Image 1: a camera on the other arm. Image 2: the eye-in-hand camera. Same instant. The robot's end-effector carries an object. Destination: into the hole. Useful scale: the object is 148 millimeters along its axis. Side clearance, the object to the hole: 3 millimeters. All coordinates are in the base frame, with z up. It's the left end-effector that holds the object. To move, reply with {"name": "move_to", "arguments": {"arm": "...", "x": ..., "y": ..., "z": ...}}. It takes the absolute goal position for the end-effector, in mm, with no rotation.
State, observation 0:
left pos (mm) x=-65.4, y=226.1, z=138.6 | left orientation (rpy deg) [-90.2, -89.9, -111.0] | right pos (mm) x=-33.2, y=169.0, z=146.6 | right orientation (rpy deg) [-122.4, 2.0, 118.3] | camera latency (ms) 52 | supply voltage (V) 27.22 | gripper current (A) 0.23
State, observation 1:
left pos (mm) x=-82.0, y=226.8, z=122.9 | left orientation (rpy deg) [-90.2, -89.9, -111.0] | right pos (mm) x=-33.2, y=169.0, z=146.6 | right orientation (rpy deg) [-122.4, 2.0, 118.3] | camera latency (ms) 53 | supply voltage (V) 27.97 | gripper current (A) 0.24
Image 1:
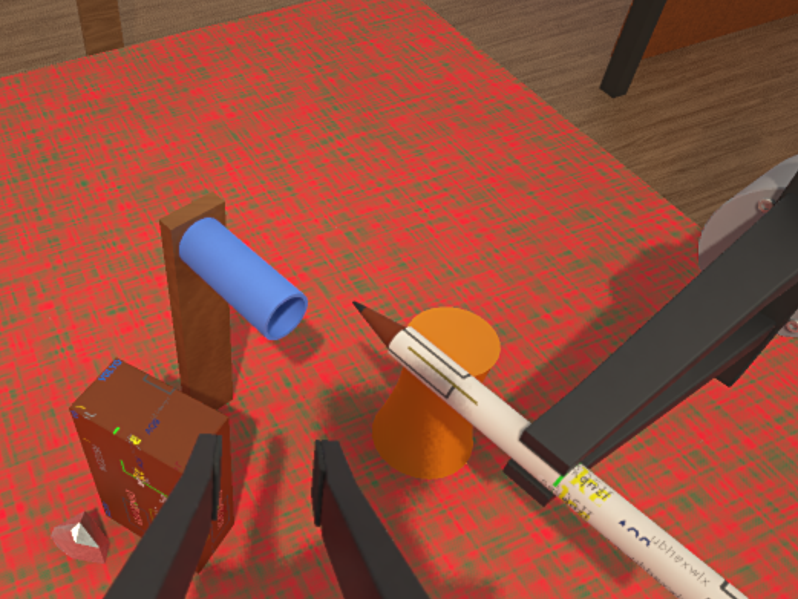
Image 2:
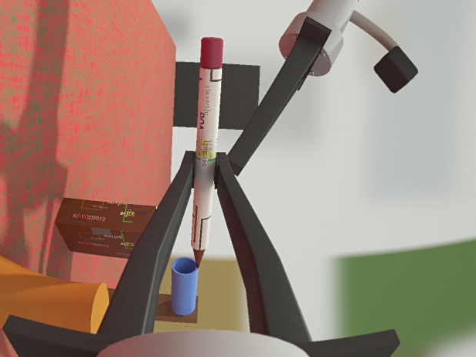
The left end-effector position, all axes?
x=-82.0, y=226.8, z=122.9
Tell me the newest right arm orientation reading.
[-122.4, 2.0, 118.3]
